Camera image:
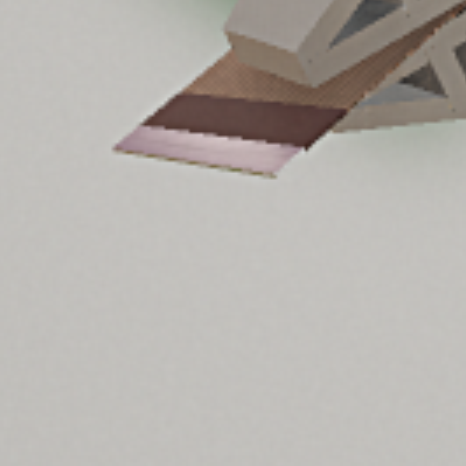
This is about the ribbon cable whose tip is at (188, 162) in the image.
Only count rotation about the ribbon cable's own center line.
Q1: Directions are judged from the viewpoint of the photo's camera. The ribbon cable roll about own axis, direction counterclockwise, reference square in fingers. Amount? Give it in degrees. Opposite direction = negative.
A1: 0
